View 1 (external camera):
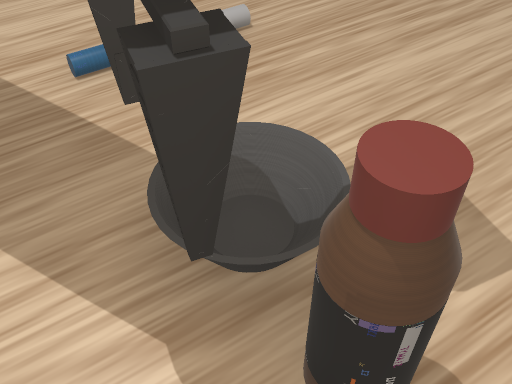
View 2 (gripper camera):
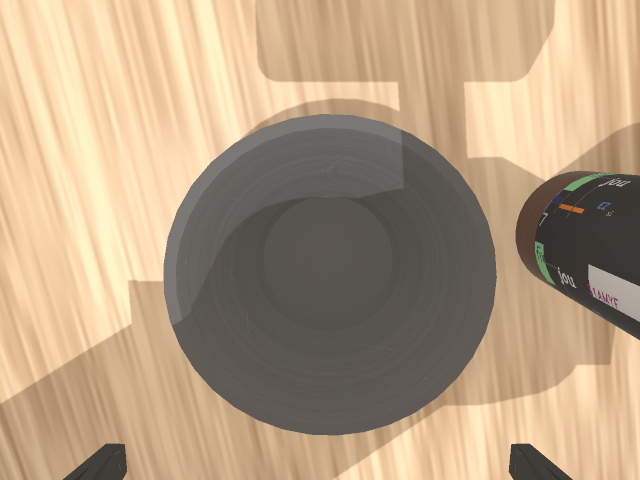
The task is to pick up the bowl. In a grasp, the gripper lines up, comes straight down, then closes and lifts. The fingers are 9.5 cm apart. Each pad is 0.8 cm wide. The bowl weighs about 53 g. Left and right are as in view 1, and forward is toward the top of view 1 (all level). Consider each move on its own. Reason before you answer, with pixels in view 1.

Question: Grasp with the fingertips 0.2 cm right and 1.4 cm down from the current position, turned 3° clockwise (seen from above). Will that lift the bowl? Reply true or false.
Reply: Open fingertips: (146, 126) and (199, 274)
Their height above the table: 4.1 cm
Way in: clear.
Between the pads: nothing. They close 0.8 cm short of it.
Answer: false

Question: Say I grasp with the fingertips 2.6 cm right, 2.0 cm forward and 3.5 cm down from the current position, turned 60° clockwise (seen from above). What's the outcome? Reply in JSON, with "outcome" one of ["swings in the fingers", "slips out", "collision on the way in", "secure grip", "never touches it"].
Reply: Open fingertips: (160, 252) and (286, 141)
Their height above the table: 2.0 cm
Way in: clear.
The fingers overlap it by 1.3 cm from their tips.
Width at the pads: 8.9 cm
Once gripped, the pads press on it about 10° from head-on.
Weight: about 53 g
Center of mass: (249, 211), 1.3 cm horizontally from the middle of where it's gripped
The pads can hold that.
Answer: {"outcome": "secure grip"}

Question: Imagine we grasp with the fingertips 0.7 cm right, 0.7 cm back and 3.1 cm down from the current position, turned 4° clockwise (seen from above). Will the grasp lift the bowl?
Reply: Open fingertips: (161, 161) and (212, 316)
Their height above the table: 2.4 cm
Way in: clear.
The fingers overlap it by 1.0 cm from their tips.
They meet a corner or a slope.
That's too steep for friction to hold.
Answer: No.

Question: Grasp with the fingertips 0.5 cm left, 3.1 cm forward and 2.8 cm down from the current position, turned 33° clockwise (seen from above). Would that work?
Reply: Open fingertips: (133, 238) and (190, 108)
Their height above the table: 2.7 cm
Way in: clear.
The fingers overlap it by 0.6 cm from their tips.
They only catch its edge, so the first finger pushes it aside.
Answer: No

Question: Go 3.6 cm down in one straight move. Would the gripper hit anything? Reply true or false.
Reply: Path of the gripper's tip: (160, 165) to (171, 224)
Height above the table: 5.5 cm to 1.9 cm
Nothing is in the way.
Answer: false
